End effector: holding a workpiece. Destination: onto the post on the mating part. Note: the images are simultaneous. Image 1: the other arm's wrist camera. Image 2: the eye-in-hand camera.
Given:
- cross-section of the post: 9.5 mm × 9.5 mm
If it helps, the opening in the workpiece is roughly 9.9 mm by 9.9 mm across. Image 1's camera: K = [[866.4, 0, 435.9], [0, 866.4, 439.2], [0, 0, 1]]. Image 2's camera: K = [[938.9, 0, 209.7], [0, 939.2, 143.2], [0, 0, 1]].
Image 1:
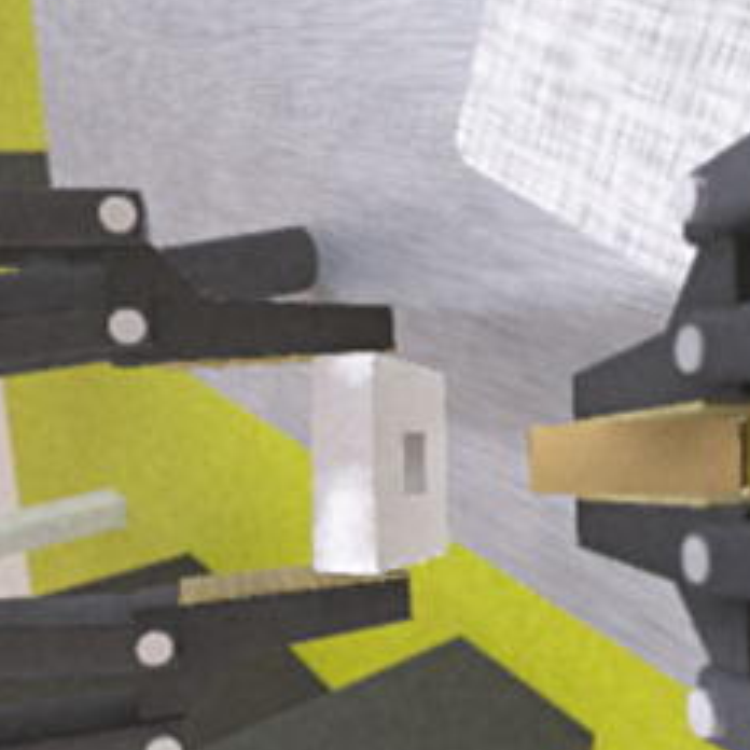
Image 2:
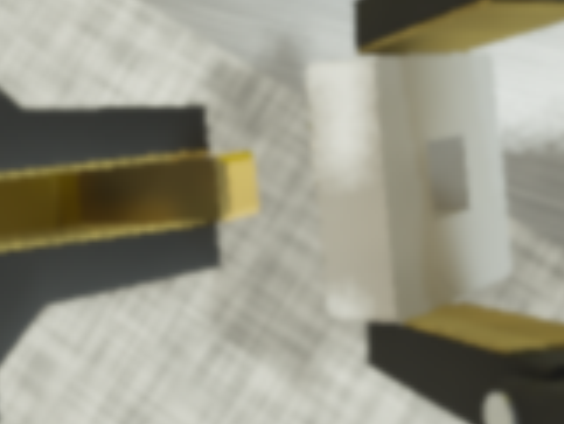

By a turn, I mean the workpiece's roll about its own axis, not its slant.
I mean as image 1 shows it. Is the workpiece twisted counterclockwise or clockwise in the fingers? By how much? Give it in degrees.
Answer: clockwise, 6°
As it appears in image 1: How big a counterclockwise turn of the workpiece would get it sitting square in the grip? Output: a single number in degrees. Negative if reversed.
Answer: 6
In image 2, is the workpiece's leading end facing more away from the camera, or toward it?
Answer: away
